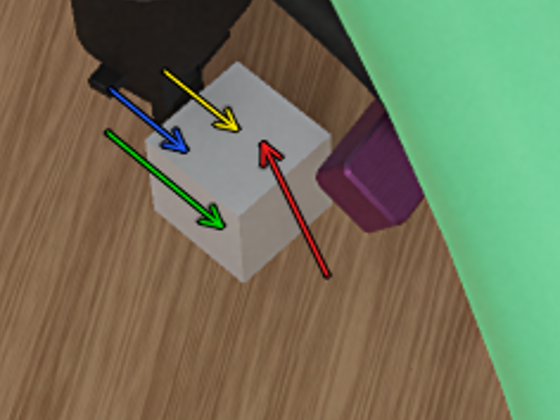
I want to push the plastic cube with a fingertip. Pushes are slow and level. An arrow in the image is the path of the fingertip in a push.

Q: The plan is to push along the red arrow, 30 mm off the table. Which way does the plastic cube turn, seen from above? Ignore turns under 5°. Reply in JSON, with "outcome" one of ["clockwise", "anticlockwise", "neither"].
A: {"outcome": "anticlockwise"}
